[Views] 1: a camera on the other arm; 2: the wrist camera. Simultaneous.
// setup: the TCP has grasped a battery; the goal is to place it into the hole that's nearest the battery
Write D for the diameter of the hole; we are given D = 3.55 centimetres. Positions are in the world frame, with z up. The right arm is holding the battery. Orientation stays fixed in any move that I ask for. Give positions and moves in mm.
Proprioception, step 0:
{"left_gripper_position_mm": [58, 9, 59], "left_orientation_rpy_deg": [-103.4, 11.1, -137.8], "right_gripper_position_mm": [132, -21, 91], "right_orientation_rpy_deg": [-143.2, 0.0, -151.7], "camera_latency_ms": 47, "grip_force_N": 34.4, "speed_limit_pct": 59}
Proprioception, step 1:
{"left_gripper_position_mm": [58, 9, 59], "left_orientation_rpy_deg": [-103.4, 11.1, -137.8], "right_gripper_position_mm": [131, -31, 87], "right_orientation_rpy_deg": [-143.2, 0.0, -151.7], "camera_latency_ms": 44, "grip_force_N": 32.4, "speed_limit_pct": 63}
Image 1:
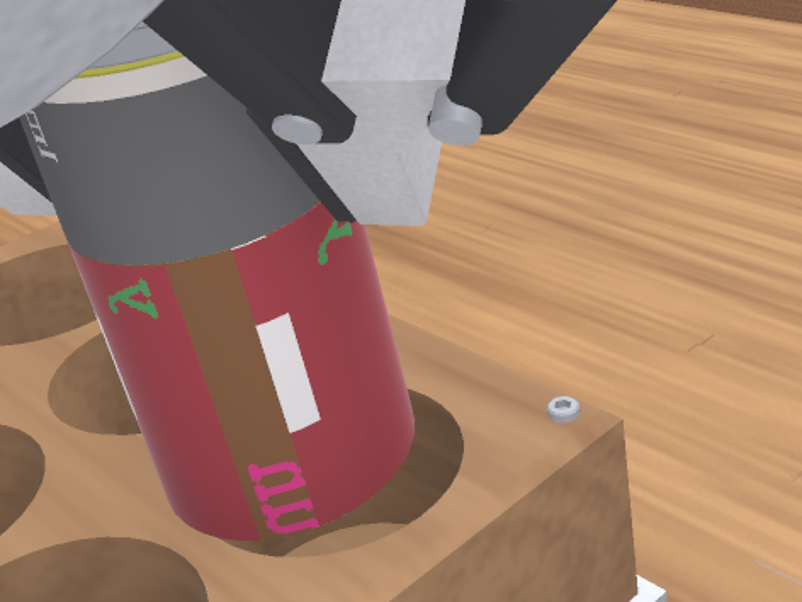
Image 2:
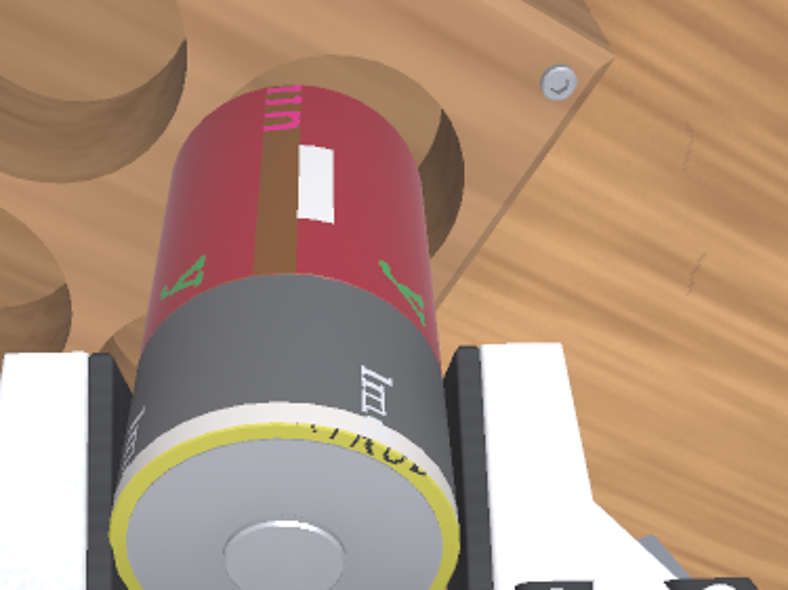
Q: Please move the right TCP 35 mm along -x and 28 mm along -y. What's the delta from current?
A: [-35, -28, 0]
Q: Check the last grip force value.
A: 32.4 N
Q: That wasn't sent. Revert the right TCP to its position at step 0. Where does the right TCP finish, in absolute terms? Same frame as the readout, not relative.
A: [132, -21, 91]
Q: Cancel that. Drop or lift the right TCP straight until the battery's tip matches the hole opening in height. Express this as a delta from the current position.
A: [0, 0, -2]
